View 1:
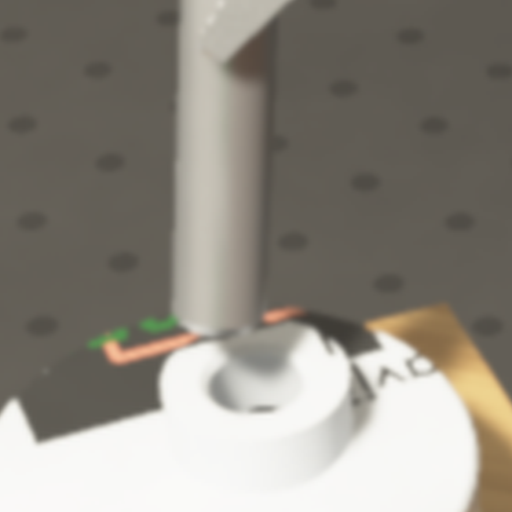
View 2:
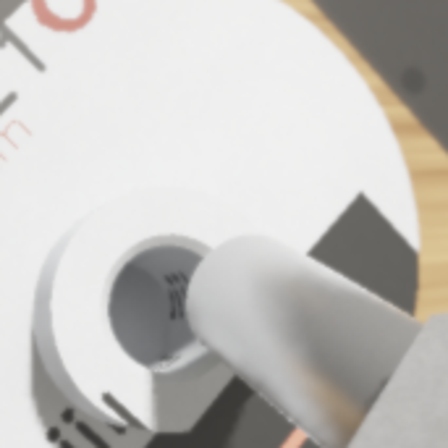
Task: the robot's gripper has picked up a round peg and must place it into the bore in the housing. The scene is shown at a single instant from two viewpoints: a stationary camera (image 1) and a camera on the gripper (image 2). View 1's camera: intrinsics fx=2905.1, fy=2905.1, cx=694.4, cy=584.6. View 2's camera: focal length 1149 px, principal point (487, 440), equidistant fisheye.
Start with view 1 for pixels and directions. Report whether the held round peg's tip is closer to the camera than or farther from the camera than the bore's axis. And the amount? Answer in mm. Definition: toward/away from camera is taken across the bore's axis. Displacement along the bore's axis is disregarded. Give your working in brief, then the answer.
View 1: tip at (219, 324), bore at (255, 378)
View 2: tip at (240, 292), bore at (172, 308)
Let g be the gap along the axis, d the offset away from view 1's camera, and s the offset to the right in view 1
s ≈ -4.8 mm
In view 1 it looks 9.3 mm out along the axis: 0.76 g + 0.64 d = 9.3
In view 2 it looks -0.4 mm across the axis (down is positive): 0.91 d + 0.4 s = -0.4
Solving: g = 10.8 mm, d = 1.7 mm
Final answer: 1.7 mm farther
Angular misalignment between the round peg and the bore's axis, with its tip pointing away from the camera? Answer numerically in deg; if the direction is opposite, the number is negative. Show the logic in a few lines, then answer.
If it were straight, the round peg would be seen about 51° from end-on
It's seen about 69° from end-on
Its tail end leans 69 - 51 = 18° farther from the camera, so its tip points closer to the camera
Final answer: -18
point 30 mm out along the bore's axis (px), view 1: (238, 233)
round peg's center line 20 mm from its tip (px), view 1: (223, 207)
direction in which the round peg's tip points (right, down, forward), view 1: [-0.10, 0.90, 0.42]
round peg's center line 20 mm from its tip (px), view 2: (316, 347)
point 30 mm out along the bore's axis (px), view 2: (264, 292)
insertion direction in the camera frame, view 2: [-0.55, -0.05, 0.83]
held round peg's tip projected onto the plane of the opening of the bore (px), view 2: (209, 298)
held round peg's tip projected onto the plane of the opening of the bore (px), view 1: (225, 375)
